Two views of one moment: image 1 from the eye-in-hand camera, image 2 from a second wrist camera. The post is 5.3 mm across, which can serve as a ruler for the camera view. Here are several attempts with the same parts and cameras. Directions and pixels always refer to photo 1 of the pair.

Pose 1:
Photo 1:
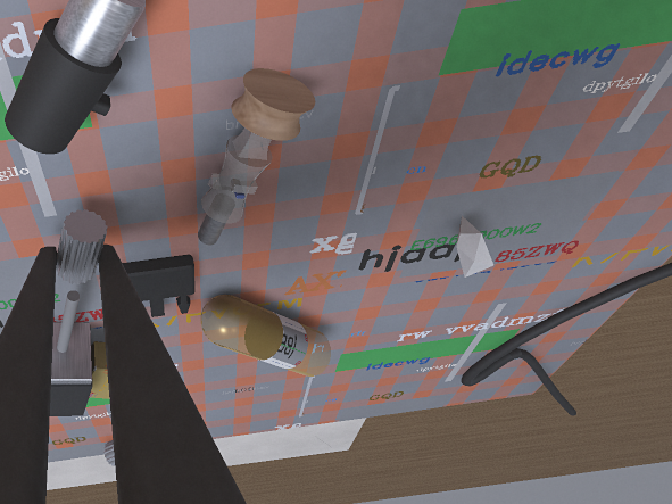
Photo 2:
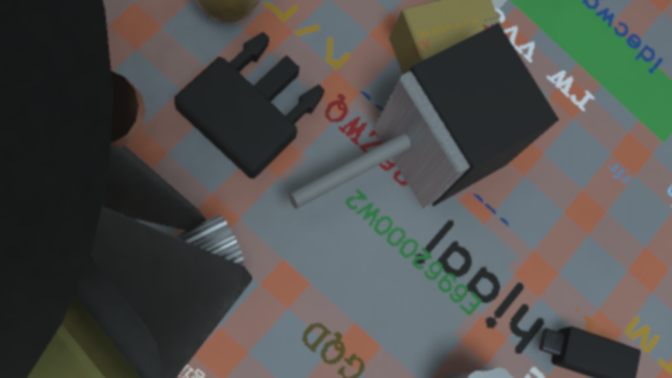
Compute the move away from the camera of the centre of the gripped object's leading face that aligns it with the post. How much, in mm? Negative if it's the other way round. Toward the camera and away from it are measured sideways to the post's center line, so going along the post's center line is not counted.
3
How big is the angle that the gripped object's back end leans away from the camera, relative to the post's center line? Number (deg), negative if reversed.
1
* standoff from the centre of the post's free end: 23 mm

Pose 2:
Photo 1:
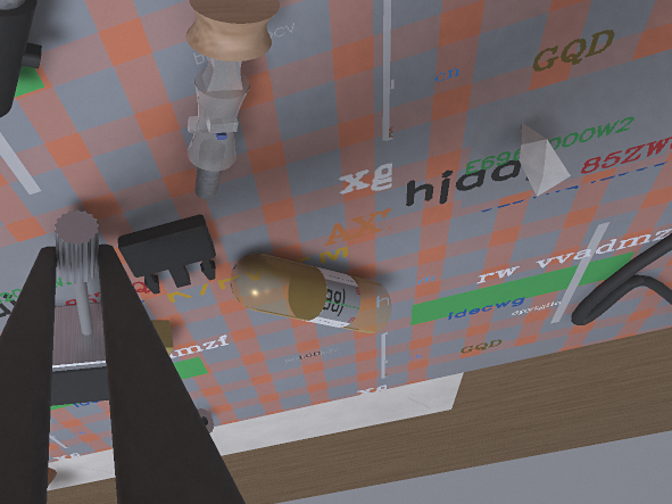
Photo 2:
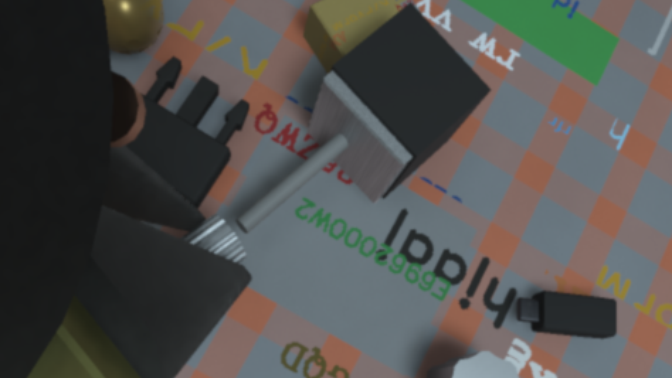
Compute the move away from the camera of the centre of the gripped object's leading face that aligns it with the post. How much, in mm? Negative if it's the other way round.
0
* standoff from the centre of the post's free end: 5 mm

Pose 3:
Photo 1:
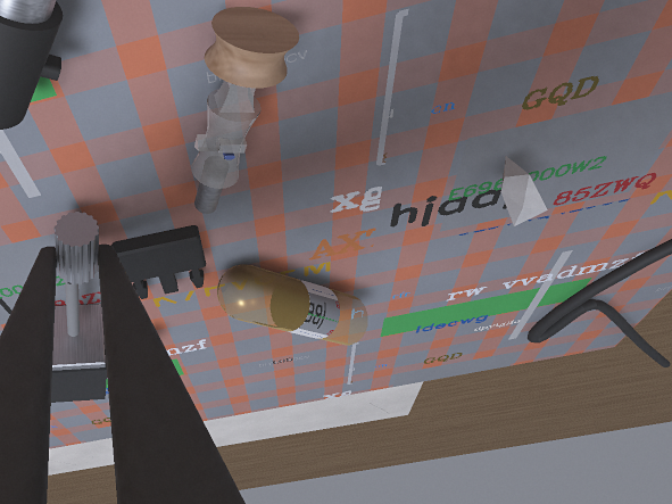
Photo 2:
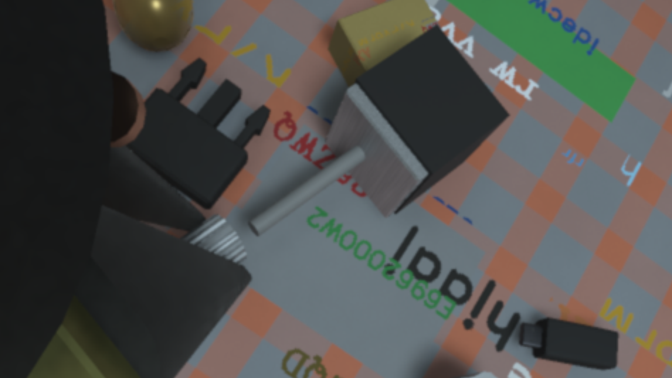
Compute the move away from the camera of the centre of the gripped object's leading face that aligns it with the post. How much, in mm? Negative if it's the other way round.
-1
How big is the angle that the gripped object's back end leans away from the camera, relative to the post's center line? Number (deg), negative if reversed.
0
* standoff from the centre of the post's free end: 7 mm

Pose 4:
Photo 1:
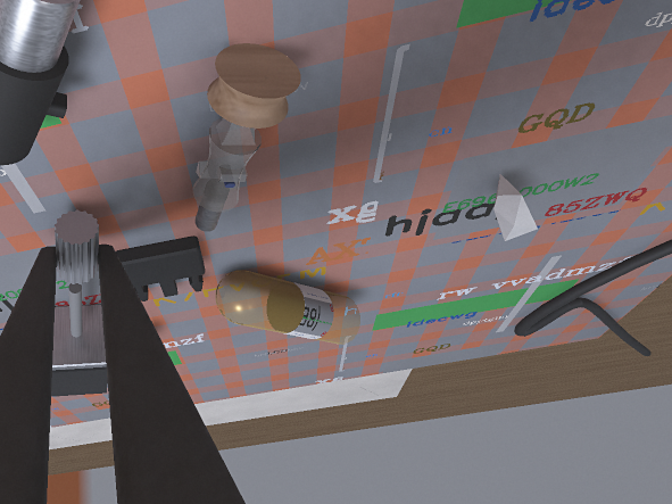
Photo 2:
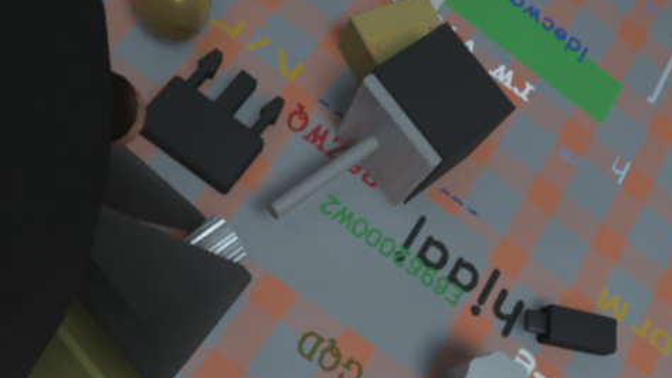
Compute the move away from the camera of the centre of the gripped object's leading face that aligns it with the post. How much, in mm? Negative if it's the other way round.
0
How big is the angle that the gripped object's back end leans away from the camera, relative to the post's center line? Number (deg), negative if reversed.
6
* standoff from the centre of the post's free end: 16 mm

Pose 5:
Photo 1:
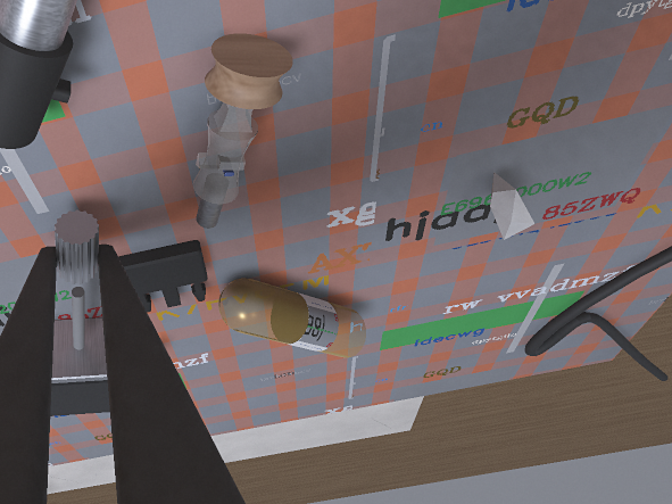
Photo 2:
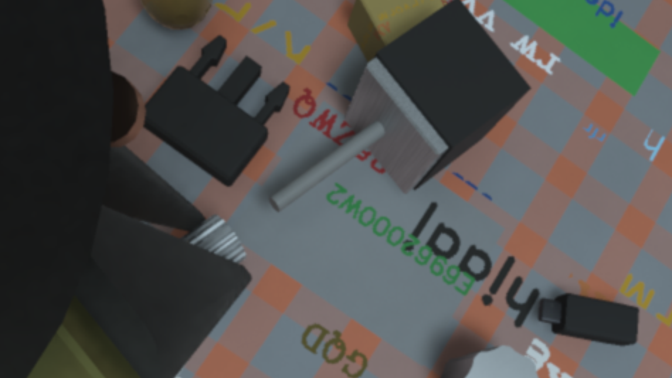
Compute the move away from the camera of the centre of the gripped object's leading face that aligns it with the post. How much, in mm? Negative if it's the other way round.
0
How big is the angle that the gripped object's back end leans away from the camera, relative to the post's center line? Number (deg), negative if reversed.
0
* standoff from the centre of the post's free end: 17 mm
